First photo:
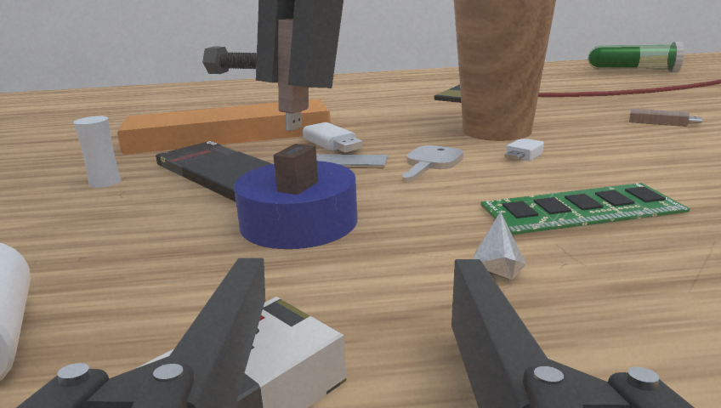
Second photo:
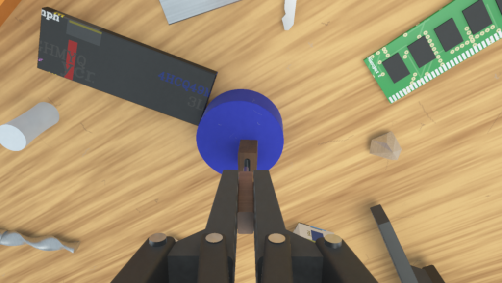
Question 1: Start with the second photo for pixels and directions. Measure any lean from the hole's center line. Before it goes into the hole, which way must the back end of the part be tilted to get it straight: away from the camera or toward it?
The back end must be tilted 4° away from the camera.

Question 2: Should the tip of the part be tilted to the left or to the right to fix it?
The tip should be tilted to the right.

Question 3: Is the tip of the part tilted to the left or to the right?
The tip is tilted to the left.
